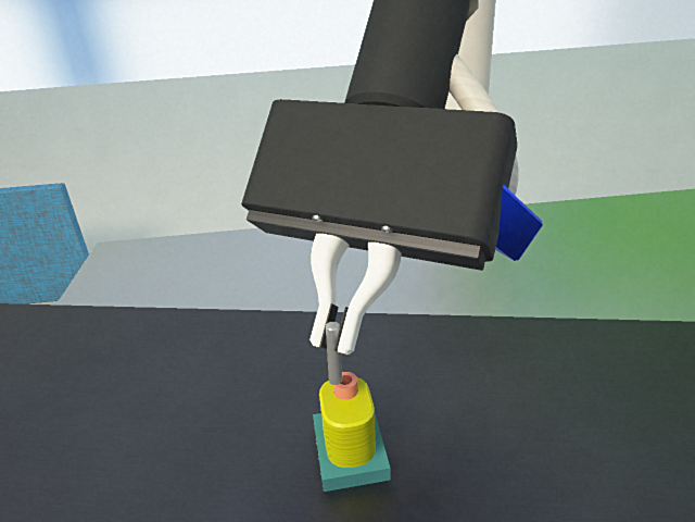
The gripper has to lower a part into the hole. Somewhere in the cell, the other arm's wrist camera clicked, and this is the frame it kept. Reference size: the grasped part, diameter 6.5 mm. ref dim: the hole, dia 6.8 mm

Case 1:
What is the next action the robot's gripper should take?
Move the part 4.6 mm right and 6.7 mm away from the camera. Then push it straight in.
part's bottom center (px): x=335, y=381
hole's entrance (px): x=345, y=379
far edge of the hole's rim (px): x=344, y=375
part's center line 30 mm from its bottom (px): x=332, y=328
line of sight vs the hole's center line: 47.4 deg
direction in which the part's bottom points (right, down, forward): [0.03, 0.88, 0.47]
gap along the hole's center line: 6.0 mm
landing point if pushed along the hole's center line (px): x=336, y=390
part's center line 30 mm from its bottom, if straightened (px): x=331, y=330
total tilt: 2.4 deg
